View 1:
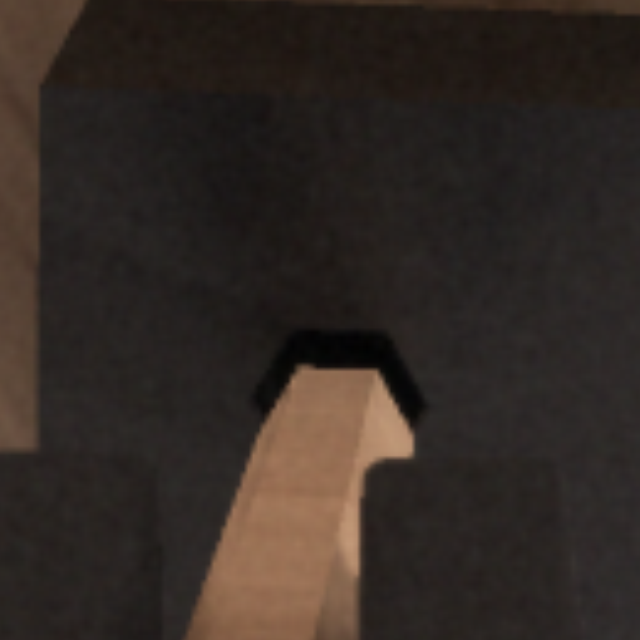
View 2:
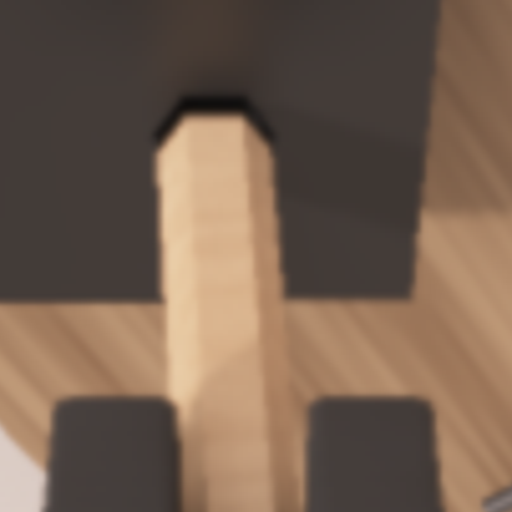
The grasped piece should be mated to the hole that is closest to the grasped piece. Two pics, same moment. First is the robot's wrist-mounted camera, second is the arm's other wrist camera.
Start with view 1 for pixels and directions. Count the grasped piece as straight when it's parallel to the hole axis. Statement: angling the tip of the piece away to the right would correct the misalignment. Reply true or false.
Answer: false
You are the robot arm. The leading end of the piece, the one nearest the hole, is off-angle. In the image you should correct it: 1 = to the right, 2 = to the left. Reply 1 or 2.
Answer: 2
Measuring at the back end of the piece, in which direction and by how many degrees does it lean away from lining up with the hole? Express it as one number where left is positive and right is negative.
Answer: +3°
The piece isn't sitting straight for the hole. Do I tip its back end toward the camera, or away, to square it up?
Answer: Away
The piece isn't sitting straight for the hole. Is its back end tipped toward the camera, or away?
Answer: Toward
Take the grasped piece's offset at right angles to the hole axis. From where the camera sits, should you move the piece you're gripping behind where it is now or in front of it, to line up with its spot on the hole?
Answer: In front
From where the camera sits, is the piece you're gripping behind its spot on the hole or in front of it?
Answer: Behind
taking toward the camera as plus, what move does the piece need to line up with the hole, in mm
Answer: +0.7 mm
